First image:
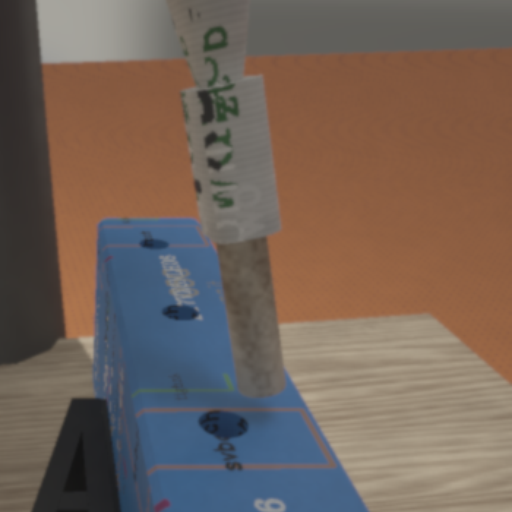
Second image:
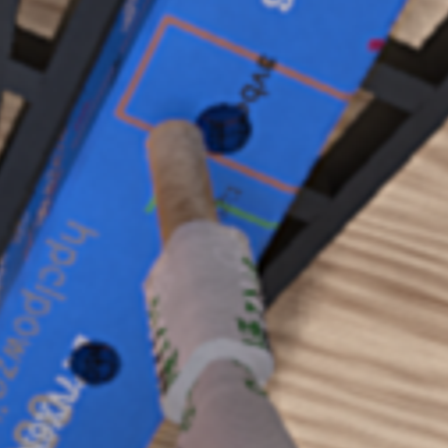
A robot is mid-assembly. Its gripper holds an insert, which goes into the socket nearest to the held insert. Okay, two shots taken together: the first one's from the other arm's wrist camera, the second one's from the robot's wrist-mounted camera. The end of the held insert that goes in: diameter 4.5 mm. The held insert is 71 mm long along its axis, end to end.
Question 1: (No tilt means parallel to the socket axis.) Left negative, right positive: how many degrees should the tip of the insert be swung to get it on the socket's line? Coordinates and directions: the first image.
-14°

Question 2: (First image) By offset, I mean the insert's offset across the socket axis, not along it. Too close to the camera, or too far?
Too far.

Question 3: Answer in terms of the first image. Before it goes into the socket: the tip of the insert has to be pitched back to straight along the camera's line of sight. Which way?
Away from the lens

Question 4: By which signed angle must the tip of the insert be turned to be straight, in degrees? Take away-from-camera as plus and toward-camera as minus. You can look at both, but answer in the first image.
+5°

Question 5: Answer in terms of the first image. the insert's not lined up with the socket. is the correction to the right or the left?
to the left

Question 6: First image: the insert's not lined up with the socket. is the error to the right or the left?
to the right

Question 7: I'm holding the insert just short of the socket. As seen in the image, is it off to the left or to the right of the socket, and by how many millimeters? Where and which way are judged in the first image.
To the right, 3 mm
